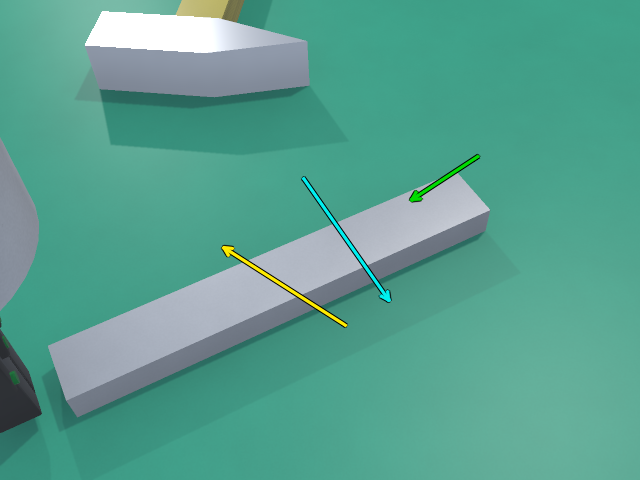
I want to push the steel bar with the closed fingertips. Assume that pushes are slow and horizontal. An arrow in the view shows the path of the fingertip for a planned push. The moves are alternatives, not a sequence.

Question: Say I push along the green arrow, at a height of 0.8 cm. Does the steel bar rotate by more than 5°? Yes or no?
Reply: No

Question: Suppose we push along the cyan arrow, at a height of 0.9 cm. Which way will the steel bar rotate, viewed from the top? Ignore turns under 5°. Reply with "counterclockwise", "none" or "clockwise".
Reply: clockwise
